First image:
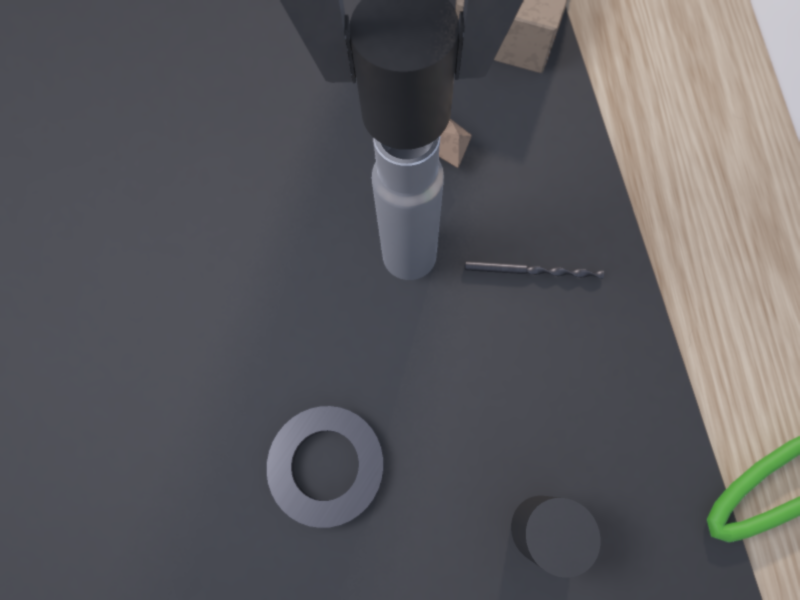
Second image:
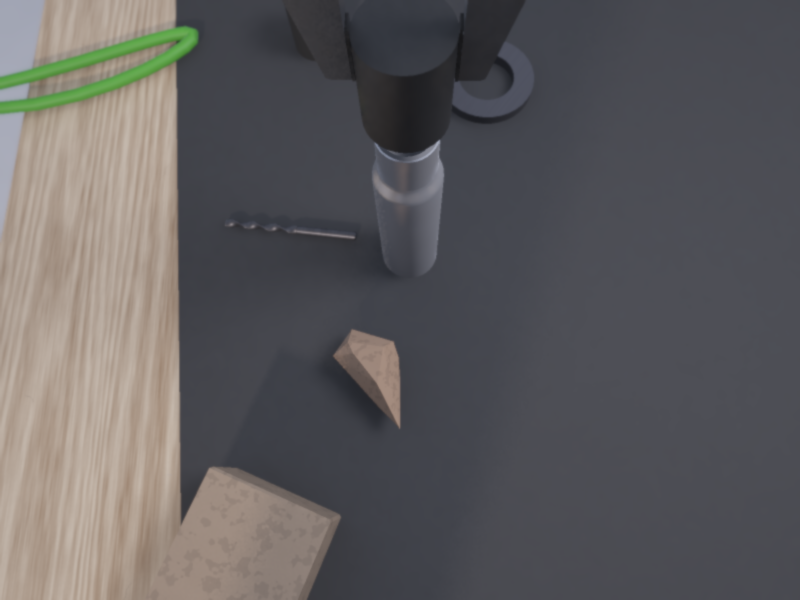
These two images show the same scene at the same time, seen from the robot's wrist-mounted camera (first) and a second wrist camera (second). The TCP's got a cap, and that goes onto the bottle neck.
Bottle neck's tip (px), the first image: (406, 135)
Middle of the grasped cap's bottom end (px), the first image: (406, 111)
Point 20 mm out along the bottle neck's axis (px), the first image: (405, 87)
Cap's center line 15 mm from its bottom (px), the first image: (405, 72)
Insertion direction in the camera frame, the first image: [0.02, 0.30, 0.95]
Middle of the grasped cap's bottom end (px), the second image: (406, 114)
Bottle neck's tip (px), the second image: (406, 132)
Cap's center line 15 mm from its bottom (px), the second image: (405, 75)
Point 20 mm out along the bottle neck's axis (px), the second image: (405, 84)
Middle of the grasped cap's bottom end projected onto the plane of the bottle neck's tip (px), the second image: (406, 135)
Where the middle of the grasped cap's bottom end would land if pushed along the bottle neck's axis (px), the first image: (406, 132)
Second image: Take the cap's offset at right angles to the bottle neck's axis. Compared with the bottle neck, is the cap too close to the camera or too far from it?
Too close
